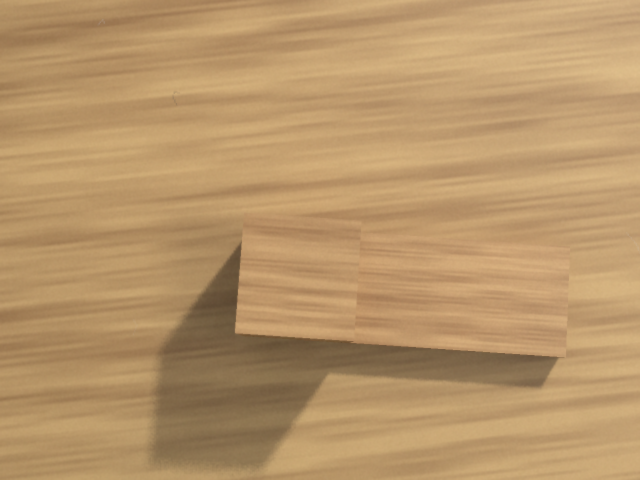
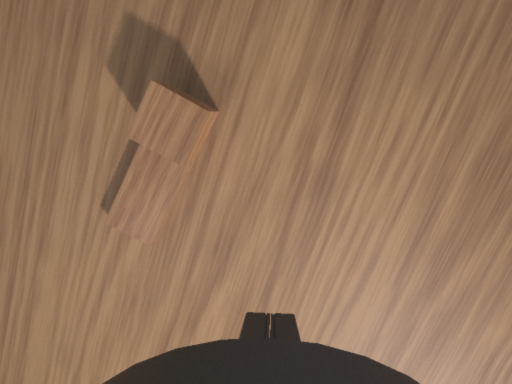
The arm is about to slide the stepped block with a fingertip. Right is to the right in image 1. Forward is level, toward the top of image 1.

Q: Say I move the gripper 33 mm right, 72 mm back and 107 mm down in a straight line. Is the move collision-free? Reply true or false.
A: true
